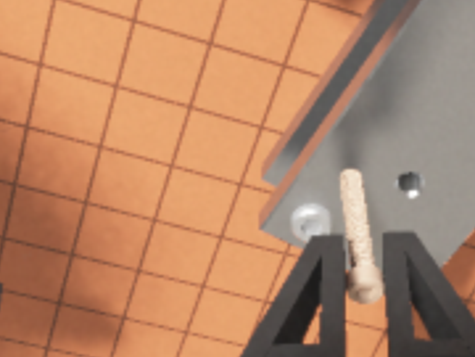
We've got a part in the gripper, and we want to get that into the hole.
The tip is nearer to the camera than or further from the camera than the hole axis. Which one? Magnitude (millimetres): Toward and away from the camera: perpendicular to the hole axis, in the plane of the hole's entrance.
nearer, 2.7 mm
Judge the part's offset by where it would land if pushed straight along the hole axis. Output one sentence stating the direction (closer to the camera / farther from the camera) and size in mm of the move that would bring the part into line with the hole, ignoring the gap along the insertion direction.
Move it 2.7 mm farther from the camera.
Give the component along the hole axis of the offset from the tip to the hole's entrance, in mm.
0.3 mm
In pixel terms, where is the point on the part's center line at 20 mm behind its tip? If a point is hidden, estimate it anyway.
(365,288)
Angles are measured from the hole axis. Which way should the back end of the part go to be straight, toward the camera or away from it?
Toward the camera, by 7.9°.
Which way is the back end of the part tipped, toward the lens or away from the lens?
Away from the lens
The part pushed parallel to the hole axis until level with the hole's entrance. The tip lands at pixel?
(350,175)
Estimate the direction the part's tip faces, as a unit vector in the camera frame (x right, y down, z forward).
[-0.09, -0.65, 0.76]
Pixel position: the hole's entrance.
(410,184)
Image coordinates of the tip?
(350,176)
